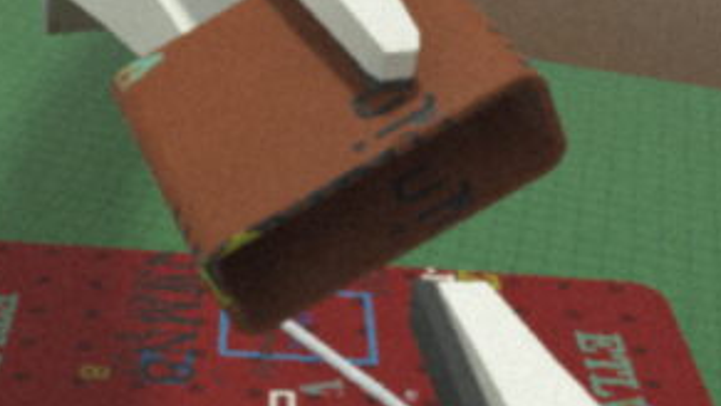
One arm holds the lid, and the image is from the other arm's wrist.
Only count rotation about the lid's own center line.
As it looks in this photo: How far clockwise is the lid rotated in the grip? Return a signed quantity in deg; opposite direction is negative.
-29
